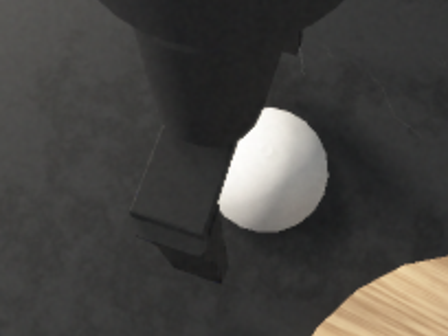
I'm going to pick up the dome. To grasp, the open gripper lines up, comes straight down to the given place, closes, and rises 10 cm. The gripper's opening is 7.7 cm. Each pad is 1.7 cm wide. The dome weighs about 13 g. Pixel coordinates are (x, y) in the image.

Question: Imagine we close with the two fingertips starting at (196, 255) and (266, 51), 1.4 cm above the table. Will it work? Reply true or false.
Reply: false
